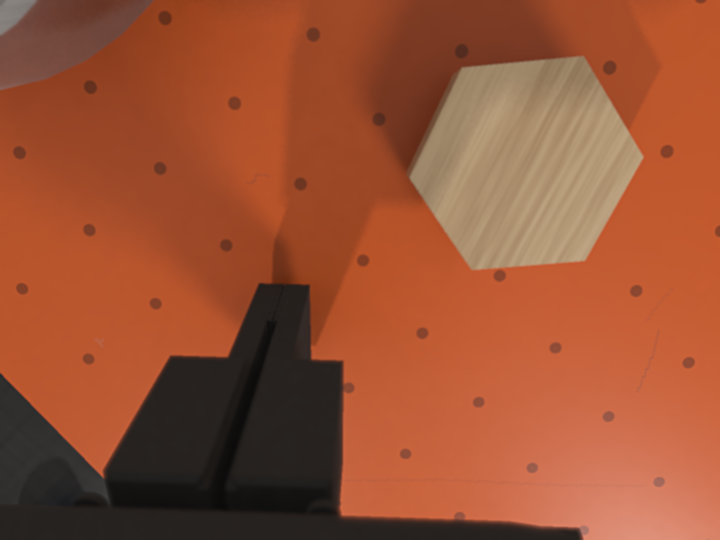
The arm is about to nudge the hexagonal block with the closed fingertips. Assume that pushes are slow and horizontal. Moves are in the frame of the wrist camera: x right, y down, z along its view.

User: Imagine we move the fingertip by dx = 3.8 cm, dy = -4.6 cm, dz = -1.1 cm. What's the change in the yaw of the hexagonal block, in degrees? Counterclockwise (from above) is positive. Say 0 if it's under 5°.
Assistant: -26
